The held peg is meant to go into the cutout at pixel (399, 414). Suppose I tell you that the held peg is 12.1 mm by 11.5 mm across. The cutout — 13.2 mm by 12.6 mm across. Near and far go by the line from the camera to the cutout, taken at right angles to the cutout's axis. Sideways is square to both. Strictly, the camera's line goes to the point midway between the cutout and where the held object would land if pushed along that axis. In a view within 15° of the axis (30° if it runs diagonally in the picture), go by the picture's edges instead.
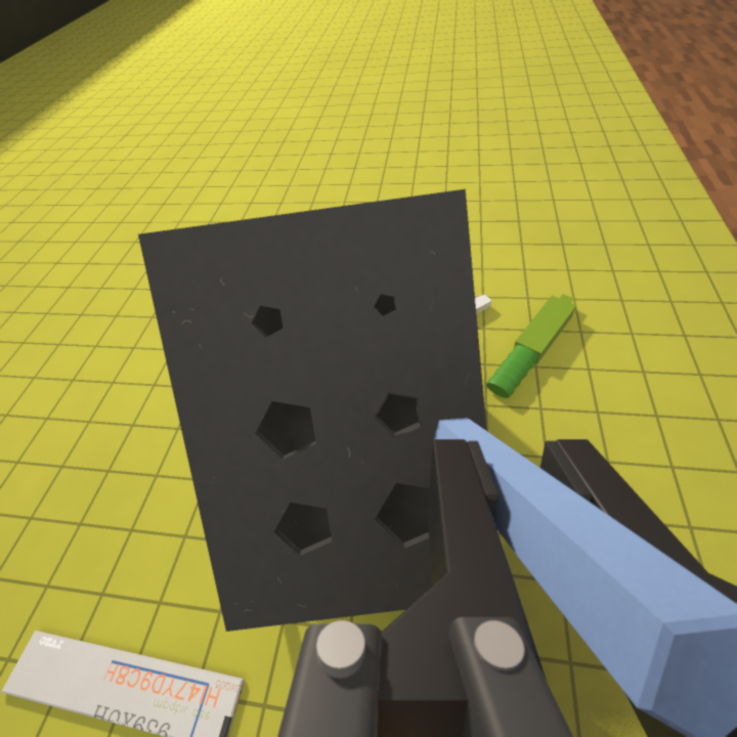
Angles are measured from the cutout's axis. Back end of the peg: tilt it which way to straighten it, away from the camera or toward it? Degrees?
Away from the camera, 4°
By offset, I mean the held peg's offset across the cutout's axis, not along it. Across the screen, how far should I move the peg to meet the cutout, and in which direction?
11.7 mm to the left
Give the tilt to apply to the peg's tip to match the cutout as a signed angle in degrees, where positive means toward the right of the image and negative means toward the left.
+6°
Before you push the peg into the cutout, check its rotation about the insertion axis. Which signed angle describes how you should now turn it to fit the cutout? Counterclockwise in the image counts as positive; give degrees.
-14°
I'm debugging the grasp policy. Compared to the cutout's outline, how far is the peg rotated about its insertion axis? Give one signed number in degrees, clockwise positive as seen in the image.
-14°
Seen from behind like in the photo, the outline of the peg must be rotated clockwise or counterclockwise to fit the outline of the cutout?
clockwise
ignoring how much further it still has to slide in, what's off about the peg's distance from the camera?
it's too far
